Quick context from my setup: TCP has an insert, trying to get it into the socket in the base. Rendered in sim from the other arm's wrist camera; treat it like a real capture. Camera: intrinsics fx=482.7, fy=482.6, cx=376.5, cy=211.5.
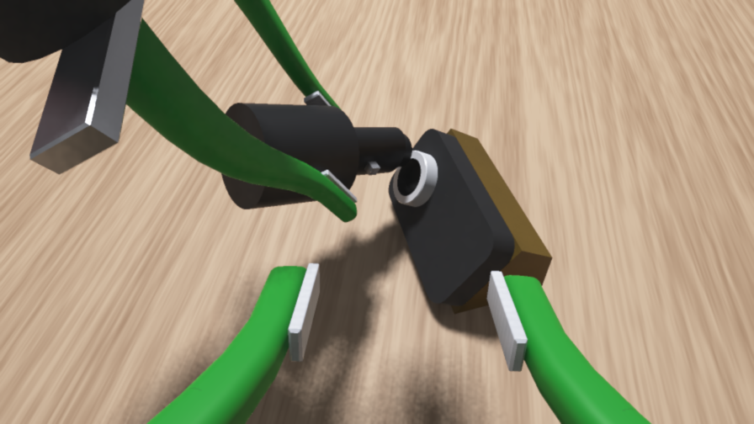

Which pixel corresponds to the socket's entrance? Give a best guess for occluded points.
(408, 177)
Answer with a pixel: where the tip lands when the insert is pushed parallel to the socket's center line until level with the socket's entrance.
(409, 152)
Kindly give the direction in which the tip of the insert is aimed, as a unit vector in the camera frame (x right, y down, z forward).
[0.75, -0.12, 0.65]
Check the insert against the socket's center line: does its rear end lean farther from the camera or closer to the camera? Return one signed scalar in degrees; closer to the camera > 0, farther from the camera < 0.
13
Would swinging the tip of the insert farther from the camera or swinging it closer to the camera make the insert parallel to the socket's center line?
closer
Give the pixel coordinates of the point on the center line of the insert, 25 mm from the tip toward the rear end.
(357, 151)
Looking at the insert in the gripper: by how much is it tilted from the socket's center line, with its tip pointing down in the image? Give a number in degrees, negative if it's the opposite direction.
-15
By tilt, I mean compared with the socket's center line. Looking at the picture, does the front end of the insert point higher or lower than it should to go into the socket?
higher
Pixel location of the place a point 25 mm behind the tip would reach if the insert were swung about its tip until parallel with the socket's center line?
(353, 134)
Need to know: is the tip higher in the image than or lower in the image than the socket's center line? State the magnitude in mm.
11 mm higher
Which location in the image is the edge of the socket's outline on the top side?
(414, 158)
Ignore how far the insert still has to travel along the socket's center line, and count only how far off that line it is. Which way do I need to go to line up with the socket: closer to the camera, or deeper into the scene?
Closer to the camera.
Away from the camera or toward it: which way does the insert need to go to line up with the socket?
toward
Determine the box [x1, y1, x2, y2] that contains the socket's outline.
[397, 158, 420, 195]
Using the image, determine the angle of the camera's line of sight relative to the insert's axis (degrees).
46
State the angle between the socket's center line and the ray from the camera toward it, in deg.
55
